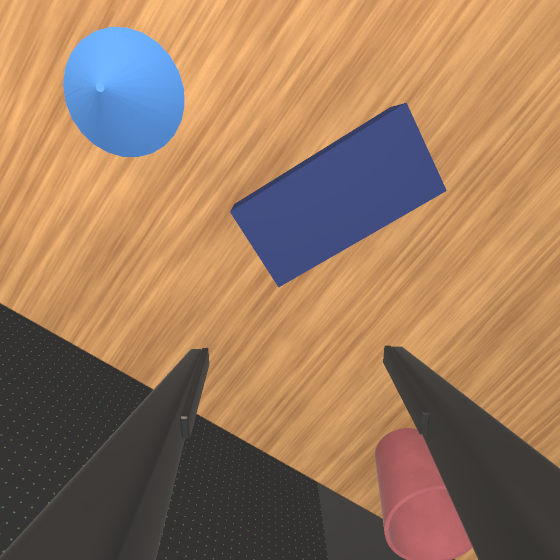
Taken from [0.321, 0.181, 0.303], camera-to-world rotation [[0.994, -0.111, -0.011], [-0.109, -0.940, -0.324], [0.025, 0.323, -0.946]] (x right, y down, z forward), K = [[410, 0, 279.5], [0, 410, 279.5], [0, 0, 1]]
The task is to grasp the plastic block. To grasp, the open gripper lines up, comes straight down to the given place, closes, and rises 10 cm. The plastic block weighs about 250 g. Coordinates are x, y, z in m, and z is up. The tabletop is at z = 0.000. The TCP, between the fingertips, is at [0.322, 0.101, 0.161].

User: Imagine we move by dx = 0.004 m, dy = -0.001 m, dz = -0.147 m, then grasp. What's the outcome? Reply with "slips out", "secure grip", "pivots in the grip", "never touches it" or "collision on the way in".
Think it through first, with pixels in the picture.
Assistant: Open fingertips: [243, 255] and [336, 254]
Their height above the table: 0.014 m
Way in: clear.
The fingers overlap it by 0.021 m from their tips.
They meet a corner or a slope.
That's too steep for friction to hold.
Answer: slips out
